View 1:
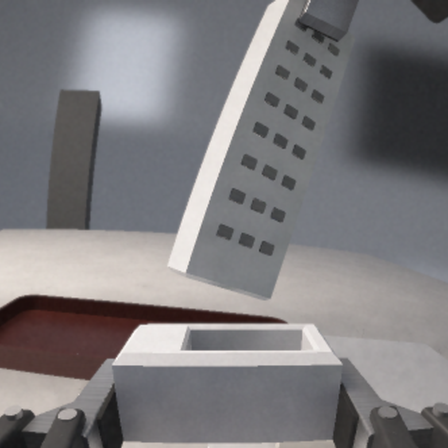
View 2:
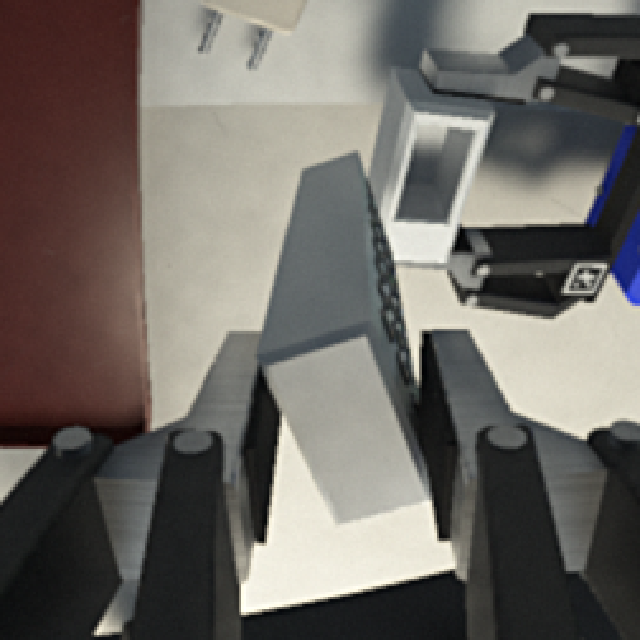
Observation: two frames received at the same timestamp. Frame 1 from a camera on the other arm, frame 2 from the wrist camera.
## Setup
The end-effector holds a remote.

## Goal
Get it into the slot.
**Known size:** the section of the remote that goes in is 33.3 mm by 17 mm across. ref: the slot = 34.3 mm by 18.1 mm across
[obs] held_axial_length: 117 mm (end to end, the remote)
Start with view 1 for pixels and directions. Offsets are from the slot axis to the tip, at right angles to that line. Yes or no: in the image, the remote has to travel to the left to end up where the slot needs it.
No

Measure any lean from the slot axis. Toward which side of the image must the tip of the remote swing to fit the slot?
Right

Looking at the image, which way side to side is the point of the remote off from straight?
Left

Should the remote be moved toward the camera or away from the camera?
toward the camera

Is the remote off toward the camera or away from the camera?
away from the camera

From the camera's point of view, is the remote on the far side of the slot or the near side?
The far side

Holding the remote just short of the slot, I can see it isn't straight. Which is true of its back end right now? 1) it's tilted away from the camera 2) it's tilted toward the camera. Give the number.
1

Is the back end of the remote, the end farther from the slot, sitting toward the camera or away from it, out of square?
Away from it

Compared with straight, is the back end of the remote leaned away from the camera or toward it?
Away from the camera
